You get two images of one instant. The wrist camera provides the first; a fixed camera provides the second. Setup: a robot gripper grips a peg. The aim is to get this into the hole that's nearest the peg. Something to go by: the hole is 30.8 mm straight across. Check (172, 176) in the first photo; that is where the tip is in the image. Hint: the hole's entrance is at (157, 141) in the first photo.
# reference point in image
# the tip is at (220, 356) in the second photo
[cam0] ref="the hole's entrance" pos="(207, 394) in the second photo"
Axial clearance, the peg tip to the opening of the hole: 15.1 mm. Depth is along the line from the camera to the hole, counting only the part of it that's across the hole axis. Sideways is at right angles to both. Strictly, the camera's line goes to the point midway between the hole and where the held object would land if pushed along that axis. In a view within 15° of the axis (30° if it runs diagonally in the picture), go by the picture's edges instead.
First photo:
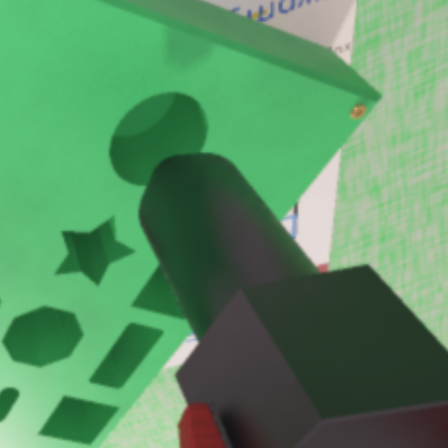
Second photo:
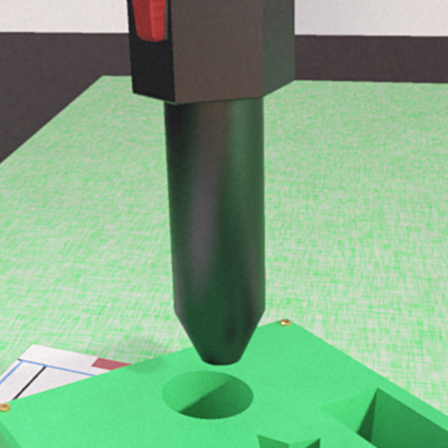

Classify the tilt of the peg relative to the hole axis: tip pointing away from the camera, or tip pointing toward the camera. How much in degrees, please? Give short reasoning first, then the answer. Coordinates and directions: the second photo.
If it were straight, the peg would be seen about 60° from end-on
It's seen about 63° from end-on
Its back end leans 63 - 60 = 3° away from the camera, so its tip points toward the camera
Final answer: Toward, 3°
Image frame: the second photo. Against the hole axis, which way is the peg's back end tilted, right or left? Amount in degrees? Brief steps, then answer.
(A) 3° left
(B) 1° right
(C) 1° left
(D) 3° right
Tip at (220, 356)
50 mm back along its center line: (216, 211)
If it were straight, that would be at (225, 213)
The difference has a component of 9.1 px left
At about 3.3 px/mm, that's 9.1 / 3.3 = 2.8 mm
Its back end leans asin(2.8 / 50) = 3° that way, so its tip points right
Final answer: A
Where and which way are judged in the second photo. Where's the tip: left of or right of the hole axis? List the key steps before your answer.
Tip at (220, 356), hole at (207, 394)
Gap along the axis ≈ 15.1 mm
Pushed straight in, it lands at (219, 395)
Its miss has a component of 12.4 px right
Scale that way ≈ 3.01 px/mm
Offset = 12.4 / 3.01 = 4.1 mm
Final answer: Right
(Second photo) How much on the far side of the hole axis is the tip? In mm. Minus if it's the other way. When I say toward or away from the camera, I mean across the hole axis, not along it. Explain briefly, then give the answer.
The second photo: tip at (220, 356), hole at (207, 394)
The first photo: tip at (172, 176), hole at (157, 141)
Let g be the gap along the axis, d the offset away from the second photo's camera, and s the offset to the right in the second photo
s ≈ 4.1 mm
In the second photo it looks 12.4 mm out along the axis: 0.85 g + 0.53 d = 12.4
In the first photo it looks -0.8 mm across the axis (right is positive): 1.0 d - 0.02 s = -0.8
Solving: g = 15.0 mm, d = -0.7 mm
Final answer: -0.7
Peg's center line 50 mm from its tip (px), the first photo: (226, 261)
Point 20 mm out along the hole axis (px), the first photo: (174, 172)
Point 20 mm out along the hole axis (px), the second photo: (208, 341)
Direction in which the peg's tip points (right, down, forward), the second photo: [0.09, 0.92, 0.37]
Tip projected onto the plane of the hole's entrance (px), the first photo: (160, 152)
